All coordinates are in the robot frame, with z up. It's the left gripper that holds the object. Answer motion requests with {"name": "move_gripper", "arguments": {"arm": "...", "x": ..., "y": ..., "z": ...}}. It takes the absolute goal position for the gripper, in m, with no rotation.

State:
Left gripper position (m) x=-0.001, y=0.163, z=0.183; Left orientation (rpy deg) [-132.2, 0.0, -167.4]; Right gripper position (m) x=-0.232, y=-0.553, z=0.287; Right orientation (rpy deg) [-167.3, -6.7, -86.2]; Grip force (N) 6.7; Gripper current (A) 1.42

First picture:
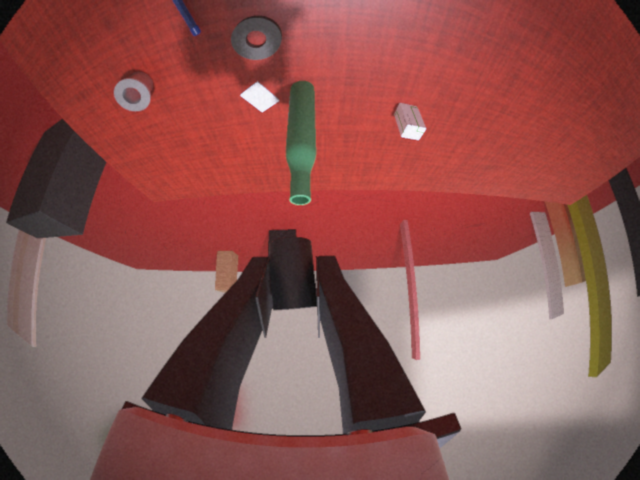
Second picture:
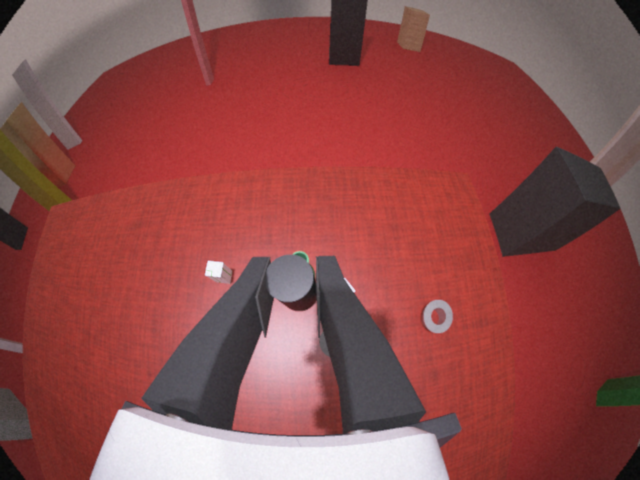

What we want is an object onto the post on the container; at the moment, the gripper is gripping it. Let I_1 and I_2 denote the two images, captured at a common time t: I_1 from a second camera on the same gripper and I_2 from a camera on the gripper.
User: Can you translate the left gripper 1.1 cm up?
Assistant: {"name": "move_gripper", "arguments": {"arm": "left", "x": -0.001, "y": 0.163, "z": 0.194}}
